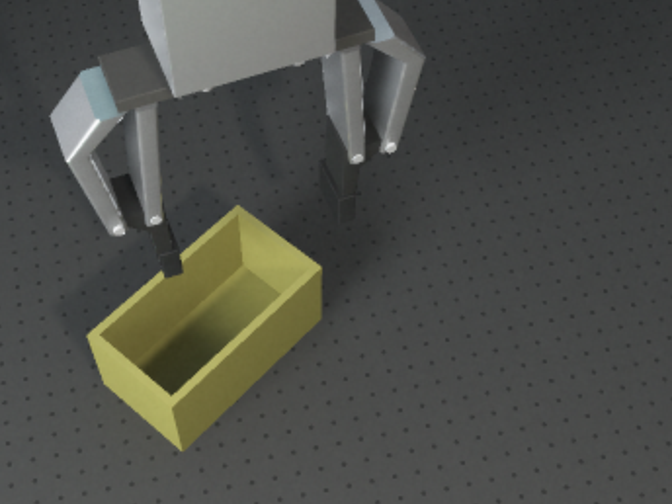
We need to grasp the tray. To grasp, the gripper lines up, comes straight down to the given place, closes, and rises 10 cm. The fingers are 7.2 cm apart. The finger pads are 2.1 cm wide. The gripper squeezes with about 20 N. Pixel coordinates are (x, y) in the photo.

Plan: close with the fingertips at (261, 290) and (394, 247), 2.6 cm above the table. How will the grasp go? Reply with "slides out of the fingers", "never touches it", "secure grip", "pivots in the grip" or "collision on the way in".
secure grip
